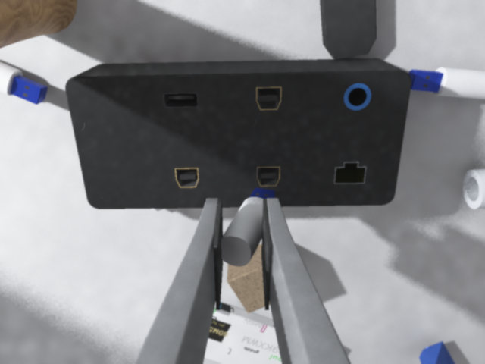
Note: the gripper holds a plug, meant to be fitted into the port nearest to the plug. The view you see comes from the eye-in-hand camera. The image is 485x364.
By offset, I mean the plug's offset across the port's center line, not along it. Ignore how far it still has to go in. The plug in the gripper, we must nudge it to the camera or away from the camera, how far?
To the camera, 6 mm.

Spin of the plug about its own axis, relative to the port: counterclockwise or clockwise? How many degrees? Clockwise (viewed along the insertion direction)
Clockwise, 1°

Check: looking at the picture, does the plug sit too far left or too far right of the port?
Too far left

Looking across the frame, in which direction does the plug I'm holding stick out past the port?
To the left.

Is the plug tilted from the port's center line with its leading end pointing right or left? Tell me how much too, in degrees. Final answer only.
Right, 16°

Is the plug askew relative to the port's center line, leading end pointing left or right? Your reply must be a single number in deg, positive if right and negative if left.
16
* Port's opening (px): [268, 176]
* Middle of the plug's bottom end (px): [265, 196]
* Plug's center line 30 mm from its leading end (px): [243, 235]
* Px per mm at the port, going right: 2.4
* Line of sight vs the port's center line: 24°
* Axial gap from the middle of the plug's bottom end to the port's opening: 6 mm
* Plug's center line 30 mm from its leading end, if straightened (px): [268, 236]
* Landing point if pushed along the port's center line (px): [264, 189]
